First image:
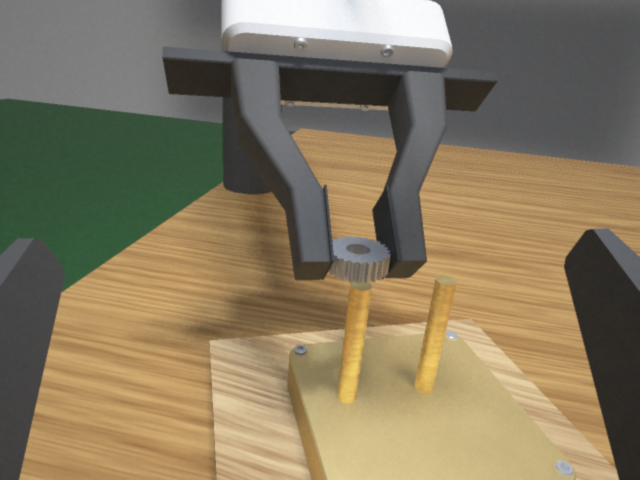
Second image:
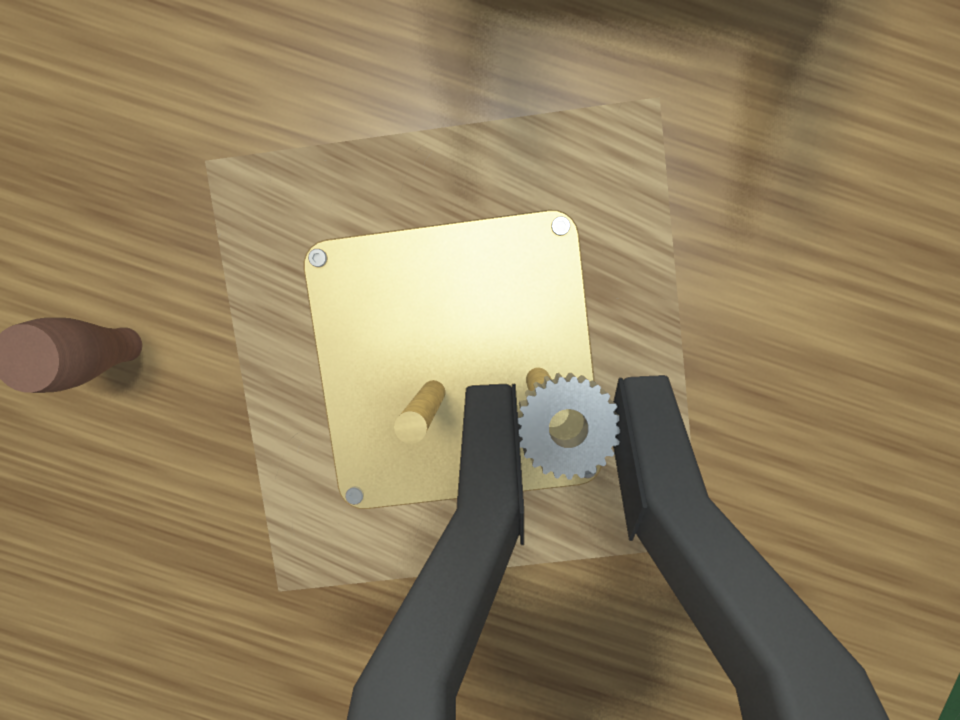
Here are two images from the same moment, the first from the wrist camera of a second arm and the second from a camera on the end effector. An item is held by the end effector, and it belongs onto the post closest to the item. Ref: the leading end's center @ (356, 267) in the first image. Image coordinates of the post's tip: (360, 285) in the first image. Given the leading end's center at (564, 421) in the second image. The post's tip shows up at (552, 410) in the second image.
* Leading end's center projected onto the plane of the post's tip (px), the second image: (561, 415)
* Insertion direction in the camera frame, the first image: [-0.08, 0.91, 0.40]
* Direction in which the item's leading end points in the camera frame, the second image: [0.02, -0.11, 0.99]
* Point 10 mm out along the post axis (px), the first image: (364, 259)
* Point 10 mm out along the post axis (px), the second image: (556, 419)

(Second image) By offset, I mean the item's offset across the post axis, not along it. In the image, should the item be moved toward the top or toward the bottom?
Top

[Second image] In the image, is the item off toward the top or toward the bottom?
Bottom
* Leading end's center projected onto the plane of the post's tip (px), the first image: (354, 283)
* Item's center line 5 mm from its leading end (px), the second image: (567, 426)
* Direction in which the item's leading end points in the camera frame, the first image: [-0.07, 0.91, 0.40]
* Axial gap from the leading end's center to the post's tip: 0.62 cm
